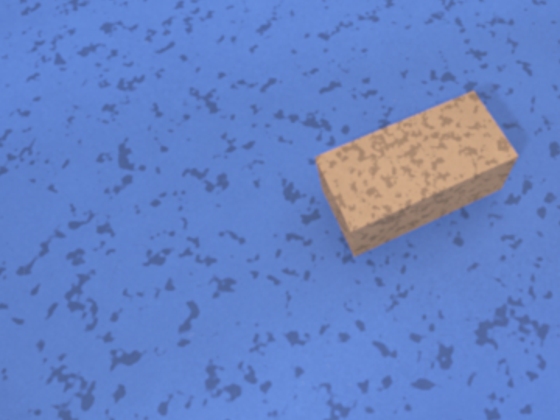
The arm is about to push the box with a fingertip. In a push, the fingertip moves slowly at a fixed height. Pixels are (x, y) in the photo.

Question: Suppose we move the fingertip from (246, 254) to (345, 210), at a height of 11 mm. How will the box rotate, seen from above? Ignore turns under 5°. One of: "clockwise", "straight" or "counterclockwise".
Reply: straight

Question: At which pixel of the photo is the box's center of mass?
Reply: (414, 173)

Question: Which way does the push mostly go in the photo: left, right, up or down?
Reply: right
